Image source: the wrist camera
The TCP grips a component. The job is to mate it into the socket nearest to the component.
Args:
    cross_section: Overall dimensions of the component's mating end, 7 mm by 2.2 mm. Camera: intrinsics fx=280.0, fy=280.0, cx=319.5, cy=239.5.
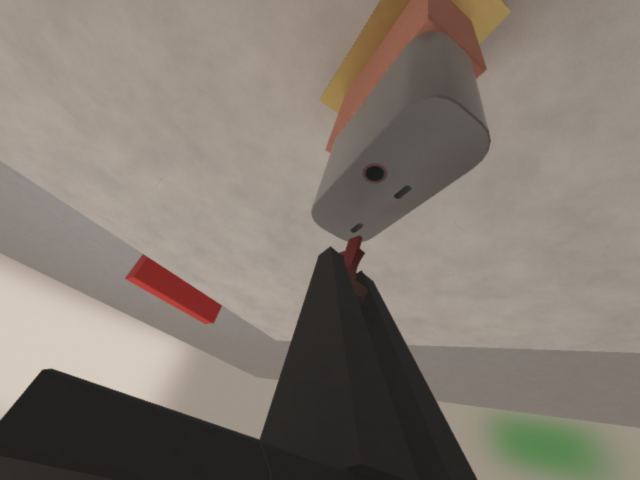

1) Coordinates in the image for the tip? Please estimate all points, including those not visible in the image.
(355, 238)
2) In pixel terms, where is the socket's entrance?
(356, 228)
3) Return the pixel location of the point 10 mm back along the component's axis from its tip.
(349, 258)
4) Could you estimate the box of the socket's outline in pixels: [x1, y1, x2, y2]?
[350, 223, 363, 232]
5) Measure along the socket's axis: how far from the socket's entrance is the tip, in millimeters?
10.4 mm
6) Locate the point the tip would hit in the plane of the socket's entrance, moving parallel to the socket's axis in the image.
(359, 220)
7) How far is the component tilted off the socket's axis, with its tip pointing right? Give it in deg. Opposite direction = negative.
+5
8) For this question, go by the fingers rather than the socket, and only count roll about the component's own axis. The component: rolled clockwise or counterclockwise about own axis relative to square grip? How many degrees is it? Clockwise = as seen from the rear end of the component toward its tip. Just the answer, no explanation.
0 degrees
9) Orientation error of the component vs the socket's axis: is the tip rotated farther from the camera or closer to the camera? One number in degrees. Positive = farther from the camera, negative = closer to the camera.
-2
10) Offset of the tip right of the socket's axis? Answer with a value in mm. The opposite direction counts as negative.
+0.3
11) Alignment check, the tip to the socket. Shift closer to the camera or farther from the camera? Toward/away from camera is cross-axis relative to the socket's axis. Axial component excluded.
Farther
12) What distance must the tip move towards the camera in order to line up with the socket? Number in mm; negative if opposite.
-5.6
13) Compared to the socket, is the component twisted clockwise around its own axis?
Yes
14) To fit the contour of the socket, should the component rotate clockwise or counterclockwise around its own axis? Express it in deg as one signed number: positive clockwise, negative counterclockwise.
-12
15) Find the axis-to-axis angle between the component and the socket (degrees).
6 degrees
